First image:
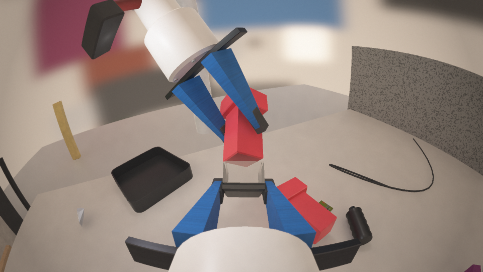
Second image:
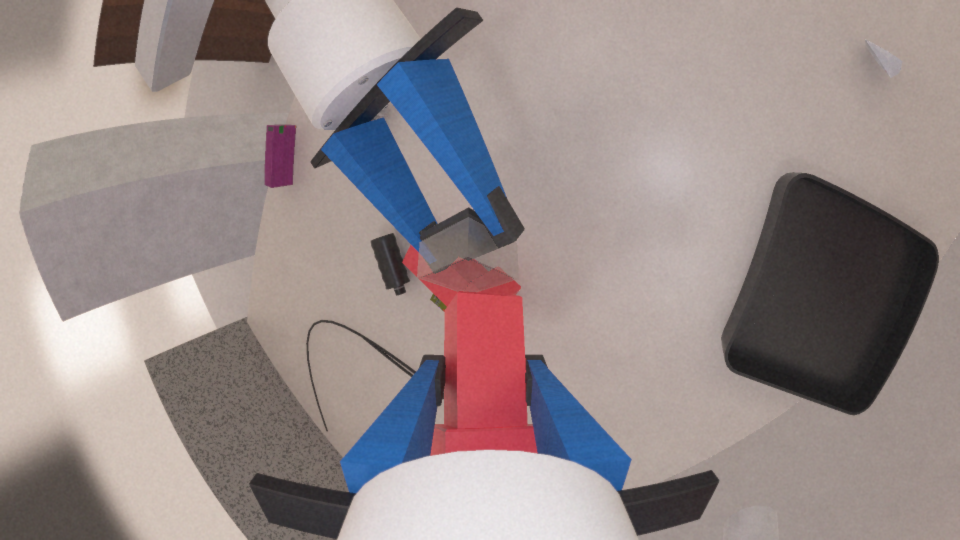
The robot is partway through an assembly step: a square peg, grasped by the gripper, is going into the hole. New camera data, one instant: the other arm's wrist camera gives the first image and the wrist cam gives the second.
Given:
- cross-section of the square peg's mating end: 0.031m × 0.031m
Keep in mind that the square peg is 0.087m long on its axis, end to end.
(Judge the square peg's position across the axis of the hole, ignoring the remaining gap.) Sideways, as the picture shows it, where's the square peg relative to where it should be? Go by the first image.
Too far left
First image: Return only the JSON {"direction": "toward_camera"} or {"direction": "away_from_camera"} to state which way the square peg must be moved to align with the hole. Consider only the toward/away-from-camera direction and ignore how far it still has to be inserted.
{"direction": "toward_camera"}
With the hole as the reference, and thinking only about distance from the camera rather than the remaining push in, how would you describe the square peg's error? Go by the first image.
Further from the camera than the target
